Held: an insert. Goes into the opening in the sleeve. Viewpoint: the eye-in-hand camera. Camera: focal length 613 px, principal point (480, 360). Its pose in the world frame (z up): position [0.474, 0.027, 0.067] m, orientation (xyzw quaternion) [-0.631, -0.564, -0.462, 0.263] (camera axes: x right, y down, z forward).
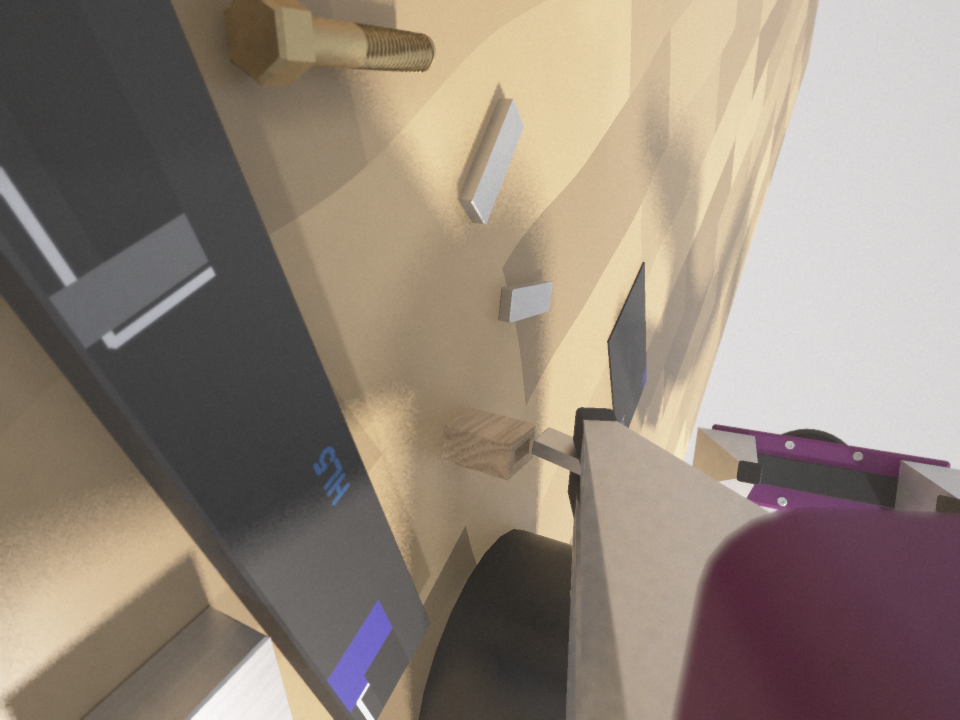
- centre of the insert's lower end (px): (539, 439)
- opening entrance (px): (522, 451)
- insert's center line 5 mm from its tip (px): (558, 447)
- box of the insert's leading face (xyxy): [530, 426, 548, 453]
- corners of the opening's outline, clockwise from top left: (515, 450), (531, 437), (529, 452), (514, 466)
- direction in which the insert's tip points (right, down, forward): [-0.86, -0.34, 0.38]
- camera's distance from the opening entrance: 14.5 cm
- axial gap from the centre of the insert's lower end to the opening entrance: 2.5 mm
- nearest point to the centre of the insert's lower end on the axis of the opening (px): (532, 454)
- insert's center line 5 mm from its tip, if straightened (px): (559, 444)
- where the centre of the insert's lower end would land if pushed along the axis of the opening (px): (529, 437)
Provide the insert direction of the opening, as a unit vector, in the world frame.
[0.00, 0.00, -1.00]
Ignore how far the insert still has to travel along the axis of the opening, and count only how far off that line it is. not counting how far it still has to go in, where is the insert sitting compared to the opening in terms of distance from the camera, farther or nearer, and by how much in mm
farther, 2.0 mm
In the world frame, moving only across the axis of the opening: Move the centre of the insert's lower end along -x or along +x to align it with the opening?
+x
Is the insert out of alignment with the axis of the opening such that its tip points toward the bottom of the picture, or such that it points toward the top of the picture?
up
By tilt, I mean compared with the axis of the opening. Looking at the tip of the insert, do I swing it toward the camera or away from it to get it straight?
Away
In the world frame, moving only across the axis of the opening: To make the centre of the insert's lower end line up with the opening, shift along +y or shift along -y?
-y
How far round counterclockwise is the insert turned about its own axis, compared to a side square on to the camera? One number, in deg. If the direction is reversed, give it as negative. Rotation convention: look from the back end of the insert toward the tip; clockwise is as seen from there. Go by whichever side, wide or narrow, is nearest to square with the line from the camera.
30
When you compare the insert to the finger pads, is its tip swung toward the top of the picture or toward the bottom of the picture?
up
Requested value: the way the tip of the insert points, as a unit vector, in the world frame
[-0.16, -0.01, -0.99]
